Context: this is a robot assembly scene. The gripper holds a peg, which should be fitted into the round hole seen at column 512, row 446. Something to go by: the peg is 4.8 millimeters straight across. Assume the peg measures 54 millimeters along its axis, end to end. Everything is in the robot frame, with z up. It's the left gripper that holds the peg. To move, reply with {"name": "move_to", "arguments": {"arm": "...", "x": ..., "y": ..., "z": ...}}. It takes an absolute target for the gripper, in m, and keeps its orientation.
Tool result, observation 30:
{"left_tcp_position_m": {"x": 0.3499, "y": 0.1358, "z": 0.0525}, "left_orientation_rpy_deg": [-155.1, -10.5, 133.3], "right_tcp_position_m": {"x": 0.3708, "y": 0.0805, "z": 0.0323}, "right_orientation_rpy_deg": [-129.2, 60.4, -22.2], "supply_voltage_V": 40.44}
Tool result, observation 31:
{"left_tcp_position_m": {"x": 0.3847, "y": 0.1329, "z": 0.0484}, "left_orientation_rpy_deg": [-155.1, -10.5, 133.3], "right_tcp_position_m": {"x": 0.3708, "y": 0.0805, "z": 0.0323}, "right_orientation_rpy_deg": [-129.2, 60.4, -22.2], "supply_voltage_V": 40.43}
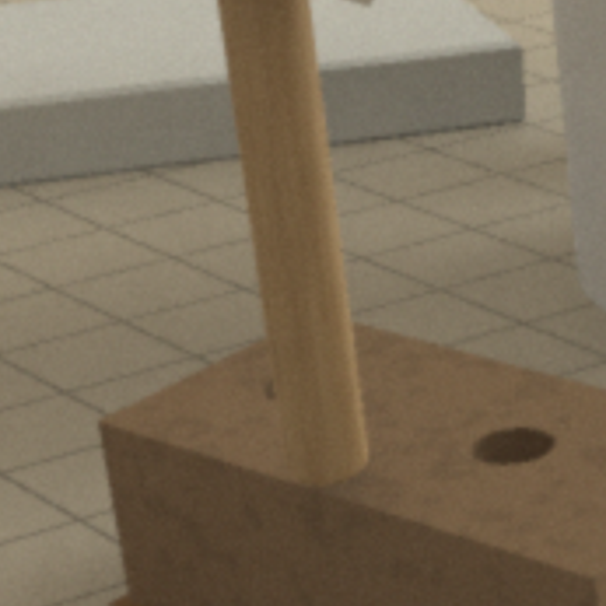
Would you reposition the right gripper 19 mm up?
{"name": "move_to", "arguments": {"arm": "right", "x": 0.3708, "y": 0.0805, "z": 0.0513}}
